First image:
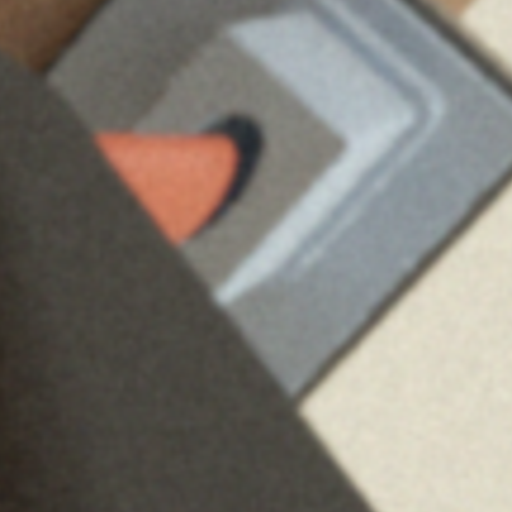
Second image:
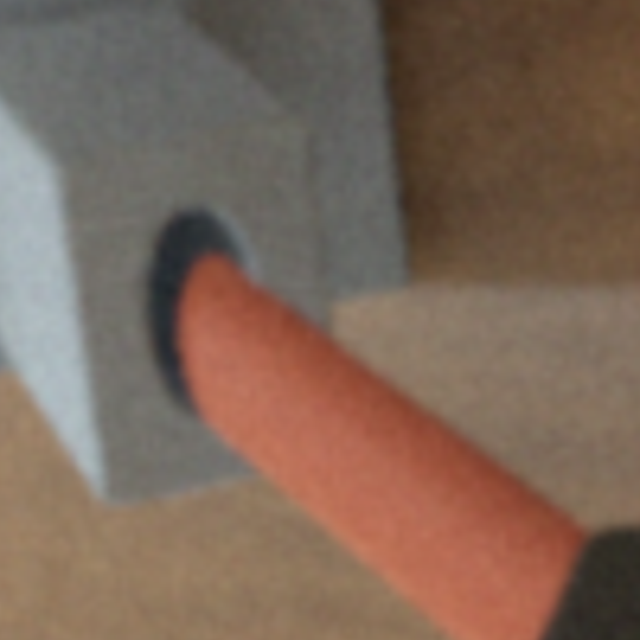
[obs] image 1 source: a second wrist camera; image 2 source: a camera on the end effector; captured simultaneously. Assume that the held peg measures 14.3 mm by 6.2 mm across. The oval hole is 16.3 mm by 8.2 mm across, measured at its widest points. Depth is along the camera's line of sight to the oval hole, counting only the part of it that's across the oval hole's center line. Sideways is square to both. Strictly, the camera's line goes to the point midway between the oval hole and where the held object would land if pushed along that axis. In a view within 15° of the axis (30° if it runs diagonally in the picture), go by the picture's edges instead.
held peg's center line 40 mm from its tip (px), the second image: (476, 551)
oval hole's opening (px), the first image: (203, 178)
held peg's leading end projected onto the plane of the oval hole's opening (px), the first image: (206, 185)
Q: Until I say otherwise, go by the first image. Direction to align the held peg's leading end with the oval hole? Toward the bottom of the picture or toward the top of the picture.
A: up
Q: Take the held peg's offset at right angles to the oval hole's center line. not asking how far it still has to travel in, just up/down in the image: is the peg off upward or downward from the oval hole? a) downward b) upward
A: a
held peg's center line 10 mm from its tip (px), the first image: (152, 196)
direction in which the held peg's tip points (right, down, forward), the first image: [0.44, -0.03, 0.90]
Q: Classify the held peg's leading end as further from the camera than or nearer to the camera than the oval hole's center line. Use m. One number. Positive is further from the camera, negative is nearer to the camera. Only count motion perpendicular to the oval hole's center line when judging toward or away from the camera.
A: 0.0000
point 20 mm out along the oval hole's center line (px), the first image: (152, 200)
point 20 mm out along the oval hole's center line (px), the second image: (280, 401)
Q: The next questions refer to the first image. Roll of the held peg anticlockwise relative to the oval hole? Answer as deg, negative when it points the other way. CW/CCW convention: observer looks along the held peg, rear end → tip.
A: 3.3
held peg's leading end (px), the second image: (226, 349)
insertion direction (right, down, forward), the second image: [-0.38, -0.28, 0.88]
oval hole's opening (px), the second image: (205, 314)
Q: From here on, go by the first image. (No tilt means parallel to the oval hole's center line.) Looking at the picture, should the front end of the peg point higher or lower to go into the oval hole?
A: higher
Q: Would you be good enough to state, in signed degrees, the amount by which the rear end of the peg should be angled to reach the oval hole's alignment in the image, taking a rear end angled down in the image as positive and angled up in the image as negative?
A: +6.8°
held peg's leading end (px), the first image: (185, 194)
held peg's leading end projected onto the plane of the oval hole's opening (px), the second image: (195, 312)
